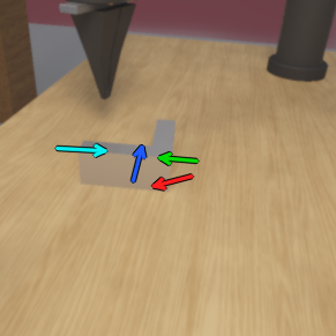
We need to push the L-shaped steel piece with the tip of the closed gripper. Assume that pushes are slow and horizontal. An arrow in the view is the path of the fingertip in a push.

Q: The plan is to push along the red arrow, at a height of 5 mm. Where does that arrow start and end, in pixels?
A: From (191, 176) to (154, 186)

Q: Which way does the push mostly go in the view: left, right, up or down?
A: left

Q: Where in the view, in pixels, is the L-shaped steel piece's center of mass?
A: (142, 158)

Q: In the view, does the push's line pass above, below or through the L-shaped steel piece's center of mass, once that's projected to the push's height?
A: Below it

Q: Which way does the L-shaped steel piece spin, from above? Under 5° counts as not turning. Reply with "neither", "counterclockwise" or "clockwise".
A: clockwise
